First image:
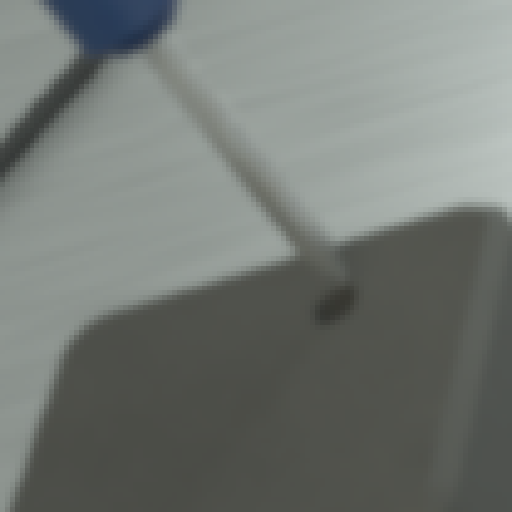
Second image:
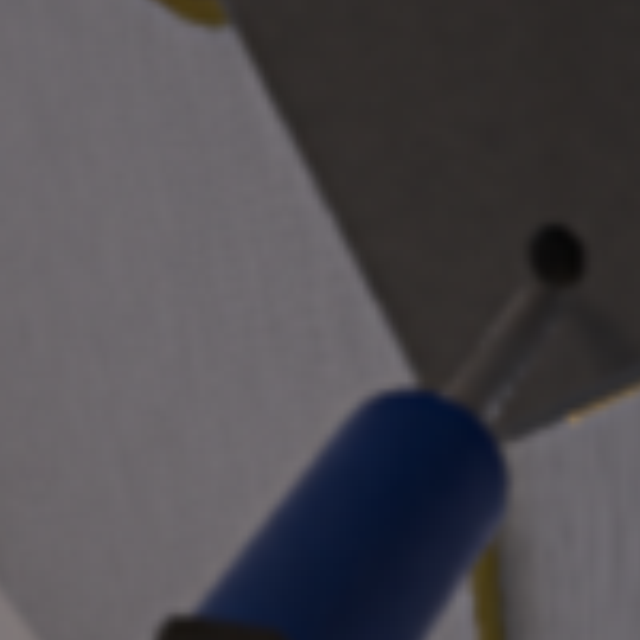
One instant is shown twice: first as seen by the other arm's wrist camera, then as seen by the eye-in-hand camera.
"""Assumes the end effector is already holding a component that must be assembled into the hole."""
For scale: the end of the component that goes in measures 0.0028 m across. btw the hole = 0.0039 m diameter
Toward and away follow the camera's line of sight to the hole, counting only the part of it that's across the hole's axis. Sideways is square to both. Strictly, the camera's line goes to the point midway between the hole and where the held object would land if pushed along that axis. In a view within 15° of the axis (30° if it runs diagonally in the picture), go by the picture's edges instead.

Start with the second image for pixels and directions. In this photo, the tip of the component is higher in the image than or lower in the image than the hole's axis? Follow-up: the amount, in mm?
lower, 1.3 mm

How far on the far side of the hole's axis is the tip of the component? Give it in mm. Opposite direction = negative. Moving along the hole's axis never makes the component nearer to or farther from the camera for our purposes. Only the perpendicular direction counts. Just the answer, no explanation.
+1.1

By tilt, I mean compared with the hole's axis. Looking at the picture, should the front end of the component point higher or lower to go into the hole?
lower

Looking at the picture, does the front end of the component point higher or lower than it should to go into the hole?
higher

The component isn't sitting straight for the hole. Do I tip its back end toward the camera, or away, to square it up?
Away

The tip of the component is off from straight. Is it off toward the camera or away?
away

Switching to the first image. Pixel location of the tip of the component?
(348,287)

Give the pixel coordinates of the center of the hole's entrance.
(335,305)

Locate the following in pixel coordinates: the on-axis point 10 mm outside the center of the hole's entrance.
(266,211)

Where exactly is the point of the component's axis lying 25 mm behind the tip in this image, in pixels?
(149,34)

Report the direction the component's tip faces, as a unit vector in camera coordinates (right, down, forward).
[0.61, 0.75, 0.26]

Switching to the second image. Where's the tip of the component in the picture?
(553,285)

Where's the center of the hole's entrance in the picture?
(556,257)

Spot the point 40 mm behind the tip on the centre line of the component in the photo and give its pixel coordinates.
(340,588)

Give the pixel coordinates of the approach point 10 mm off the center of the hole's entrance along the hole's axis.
(479,305)

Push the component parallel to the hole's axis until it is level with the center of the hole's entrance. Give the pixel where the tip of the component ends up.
(555,285)

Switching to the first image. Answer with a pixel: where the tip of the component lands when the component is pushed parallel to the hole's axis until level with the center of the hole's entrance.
(349,289)

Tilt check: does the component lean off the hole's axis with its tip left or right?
right
